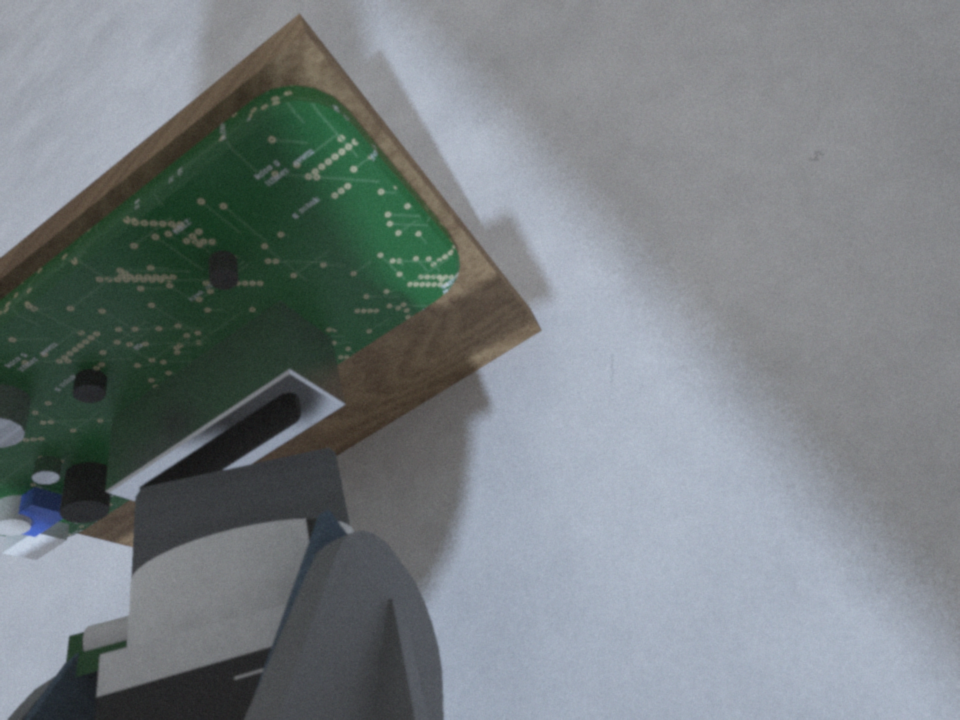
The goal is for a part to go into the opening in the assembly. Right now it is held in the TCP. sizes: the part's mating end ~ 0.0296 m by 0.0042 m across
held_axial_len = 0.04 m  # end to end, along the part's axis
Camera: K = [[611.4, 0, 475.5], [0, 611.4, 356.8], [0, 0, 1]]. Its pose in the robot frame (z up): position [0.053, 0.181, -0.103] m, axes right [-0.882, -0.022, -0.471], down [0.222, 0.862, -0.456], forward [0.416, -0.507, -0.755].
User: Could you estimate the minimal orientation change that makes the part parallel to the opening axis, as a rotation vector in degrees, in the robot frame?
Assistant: [0, 0, -1]
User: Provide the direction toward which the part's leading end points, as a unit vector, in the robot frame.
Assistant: [0.37, -0.93, 0.00]
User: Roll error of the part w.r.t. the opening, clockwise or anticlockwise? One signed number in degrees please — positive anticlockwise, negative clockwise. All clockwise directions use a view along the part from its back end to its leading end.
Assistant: -34
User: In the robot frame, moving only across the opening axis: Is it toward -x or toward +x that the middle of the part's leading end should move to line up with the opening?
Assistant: +x
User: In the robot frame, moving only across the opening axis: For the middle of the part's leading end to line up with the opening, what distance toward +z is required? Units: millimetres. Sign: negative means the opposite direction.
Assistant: +1.6
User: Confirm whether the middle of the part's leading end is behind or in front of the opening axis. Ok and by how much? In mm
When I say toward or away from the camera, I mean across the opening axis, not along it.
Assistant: Behind, 0.2 mm
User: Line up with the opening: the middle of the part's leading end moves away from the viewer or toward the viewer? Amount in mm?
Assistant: Toward, 0.2 mm
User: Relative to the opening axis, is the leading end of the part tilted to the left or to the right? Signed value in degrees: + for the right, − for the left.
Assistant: -1
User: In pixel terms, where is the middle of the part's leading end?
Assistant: (241, 473)
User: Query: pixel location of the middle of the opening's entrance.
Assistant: (226, 449)
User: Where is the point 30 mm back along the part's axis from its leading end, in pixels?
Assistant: (256, 670)
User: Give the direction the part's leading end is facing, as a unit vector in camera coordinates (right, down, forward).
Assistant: [-0.30, -0.72, 0.62]
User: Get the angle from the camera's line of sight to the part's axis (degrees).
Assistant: 56 degrees
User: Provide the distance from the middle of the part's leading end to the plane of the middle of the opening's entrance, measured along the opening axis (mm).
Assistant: 4.7 mm
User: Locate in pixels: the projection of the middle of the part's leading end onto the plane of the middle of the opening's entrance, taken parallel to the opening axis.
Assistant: (240, 448)
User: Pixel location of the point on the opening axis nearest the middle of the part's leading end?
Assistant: (227, 474)
